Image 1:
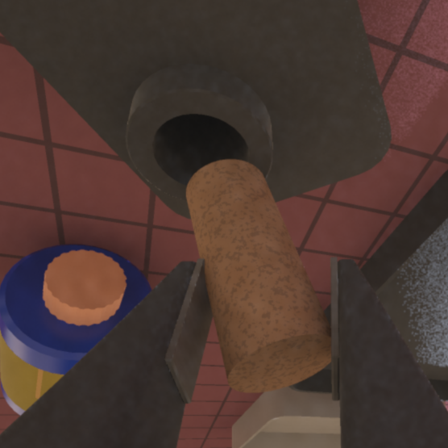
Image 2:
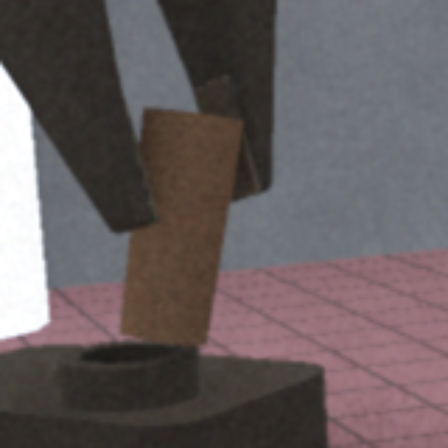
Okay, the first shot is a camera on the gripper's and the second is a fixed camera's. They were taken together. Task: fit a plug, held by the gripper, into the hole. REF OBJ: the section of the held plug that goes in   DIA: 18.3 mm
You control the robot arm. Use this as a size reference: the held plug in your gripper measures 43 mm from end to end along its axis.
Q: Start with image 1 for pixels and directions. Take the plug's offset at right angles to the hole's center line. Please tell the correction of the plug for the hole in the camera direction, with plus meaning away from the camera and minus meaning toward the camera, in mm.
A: -6.6 mm

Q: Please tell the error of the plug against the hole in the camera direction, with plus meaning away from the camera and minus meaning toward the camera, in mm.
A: +6.6 mm

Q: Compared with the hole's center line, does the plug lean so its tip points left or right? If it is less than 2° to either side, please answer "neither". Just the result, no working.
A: Left

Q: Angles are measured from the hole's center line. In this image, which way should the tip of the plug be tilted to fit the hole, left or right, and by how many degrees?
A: Right, 13 degrees

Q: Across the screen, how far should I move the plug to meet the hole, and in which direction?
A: 5.3 mm to the left

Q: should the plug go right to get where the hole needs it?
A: no
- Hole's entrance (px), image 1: [202, 154]
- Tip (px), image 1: [227, 191]
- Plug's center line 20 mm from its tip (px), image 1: [250, 261]
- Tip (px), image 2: [163, 339]
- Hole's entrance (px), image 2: [127, 353]
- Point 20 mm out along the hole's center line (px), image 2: [119, 252]
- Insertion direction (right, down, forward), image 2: [0.06, 0.96, 0.28]
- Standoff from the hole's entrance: 3.1 mm
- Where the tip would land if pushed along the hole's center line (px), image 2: [164, 355]
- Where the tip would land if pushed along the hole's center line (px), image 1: [227, 181]

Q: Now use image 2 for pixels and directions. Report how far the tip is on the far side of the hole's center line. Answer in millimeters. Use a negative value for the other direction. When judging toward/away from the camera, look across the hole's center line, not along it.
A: -4.5

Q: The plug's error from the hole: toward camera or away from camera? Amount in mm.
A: Toward camera, 4.5 mm.

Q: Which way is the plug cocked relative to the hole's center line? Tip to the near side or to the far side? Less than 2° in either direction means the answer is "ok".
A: Near side
